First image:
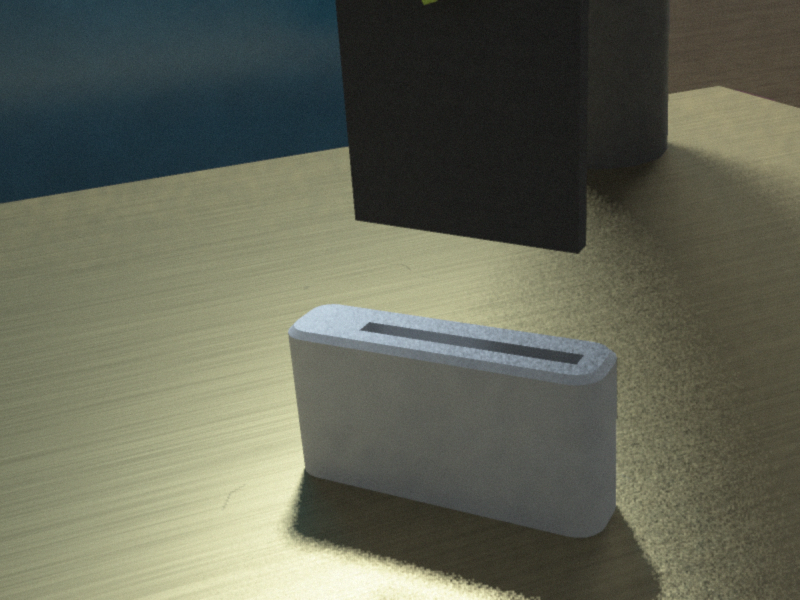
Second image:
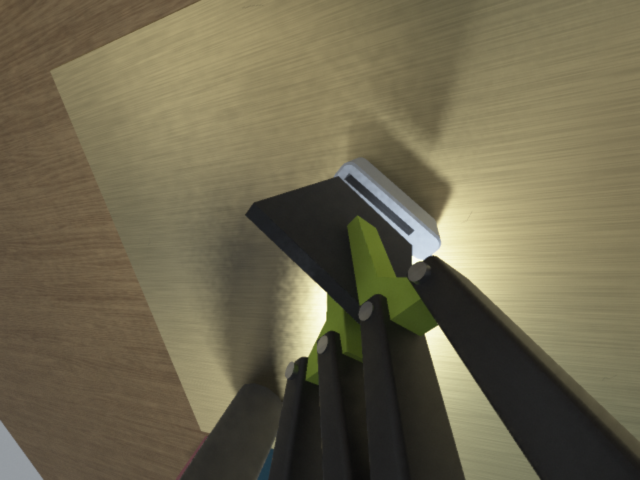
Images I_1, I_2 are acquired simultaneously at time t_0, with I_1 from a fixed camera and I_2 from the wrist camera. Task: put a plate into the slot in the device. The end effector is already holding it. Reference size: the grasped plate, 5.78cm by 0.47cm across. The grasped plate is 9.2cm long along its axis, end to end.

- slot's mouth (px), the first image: [466, 342]
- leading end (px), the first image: [465, 233]
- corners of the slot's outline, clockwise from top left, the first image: [359, 330], [369, 322], [584, 354], [576, 364]
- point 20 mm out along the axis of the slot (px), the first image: [462, 266]
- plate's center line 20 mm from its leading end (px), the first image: [461, 151]
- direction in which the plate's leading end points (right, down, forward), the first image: [0.07, 0.90, 0.44]
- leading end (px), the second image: [372, 213]
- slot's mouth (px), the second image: [379, 204]
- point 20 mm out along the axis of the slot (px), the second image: [375, 212]
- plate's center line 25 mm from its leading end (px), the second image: [365, 223]
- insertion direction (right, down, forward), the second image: [0.31, -0.34, 0.89]
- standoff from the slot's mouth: 29 mm
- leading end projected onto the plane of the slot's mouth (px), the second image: [378, 202]
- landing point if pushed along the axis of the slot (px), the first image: [471, 344]
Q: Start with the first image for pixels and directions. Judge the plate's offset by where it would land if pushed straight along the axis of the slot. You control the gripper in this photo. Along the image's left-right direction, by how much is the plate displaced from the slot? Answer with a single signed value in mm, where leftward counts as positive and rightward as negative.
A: -1 mm
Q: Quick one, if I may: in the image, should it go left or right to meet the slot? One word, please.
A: left
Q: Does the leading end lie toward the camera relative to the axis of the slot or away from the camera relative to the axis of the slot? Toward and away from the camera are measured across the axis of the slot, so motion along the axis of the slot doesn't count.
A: toward
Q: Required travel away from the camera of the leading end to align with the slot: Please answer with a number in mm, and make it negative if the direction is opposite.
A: 1
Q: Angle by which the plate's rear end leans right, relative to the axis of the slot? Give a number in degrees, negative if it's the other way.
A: 1
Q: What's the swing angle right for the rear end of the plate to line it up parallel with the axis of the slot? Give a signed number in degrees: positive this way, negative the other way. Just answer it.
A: -1
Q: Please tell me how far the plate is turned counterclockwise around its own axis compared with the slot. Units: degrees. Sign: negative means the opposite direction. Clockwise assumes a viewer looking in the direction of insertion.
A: -1
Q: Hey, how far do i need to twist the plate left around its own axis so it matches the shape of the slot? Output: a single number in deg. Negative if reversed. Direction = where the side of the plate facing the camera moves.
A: -1
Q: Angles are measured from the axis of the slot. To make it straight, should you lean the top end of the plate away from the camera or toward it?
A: away
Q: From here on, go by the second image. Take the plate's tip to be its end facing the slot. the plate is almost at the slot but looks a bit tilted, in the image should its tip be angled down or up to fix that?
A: its tip should be angled up.
